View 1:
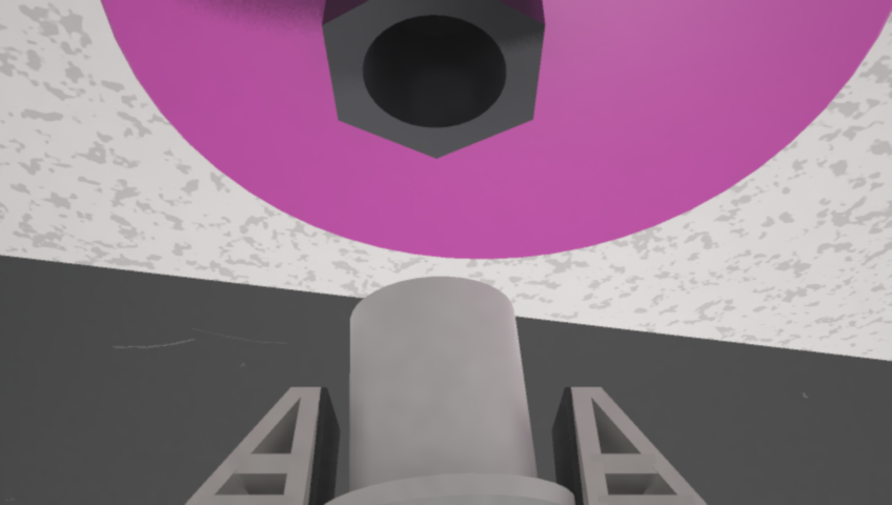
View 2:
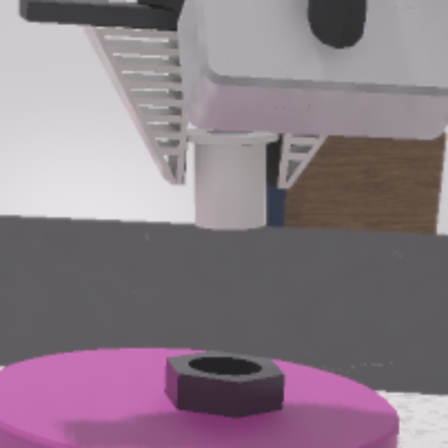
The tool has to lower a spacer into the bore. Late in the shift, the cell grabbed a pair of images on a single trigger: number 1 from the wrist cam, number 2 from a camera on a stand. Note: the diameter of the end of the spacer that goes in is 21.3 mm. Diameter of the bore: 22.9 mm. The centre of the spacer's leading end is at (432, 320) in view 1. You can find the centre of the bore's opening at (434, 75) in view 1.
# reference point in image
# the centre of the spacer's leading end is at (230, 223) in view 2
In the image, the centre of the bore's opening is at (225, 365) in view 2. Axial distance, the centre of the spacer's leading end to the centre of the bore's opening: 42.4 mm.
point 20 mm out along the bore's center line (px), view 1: (433, 169)
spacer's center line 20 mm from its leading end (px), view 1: (442, 473)
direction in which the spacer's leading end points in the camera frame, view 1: [-0.07, -0.82, 0.57]
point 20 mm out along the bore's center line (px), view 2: (229, 301)
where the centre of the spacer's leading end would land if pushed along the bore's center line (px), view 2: (221, 362)
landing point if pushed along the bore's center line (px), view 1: (435, 97)
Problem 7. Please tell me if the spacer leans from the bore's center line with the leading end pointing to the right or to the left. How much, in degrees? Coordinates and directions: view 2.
right, 4 degrees
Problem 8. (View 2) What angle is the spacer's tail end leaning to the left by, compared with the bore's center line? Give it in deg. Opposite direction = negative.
+4
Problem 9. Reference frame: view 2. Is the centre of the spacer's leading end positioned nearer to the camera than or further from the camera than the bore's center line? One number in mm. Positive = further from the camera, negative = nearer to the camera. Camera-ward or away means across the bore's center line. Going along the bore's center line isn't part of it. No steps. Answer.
+4
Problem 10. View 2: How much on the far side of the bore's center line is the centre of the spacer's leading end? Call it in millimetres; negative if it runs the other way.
+4
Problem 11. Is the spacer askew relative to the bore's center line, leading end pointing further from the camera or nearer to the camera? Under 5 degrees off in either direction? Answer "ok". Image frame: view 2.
ok
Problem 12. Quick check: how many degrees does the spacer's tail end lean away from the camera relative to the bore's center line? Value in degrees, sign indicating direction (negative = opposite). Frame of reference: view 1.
+1
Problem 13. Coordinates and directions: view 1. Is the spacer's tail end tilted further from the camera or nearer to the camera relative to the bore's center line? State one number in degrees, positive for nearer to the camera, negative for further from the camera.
-1
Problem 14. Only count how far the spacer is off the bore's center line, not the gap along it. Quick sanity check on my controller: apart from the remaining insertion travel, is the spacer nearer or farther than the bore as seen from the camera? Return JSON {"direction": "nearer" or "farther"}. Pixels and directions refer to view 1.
{"direction": "farther"}
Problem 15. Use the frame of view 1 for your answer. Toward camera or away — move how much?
4 mm toward the camera.
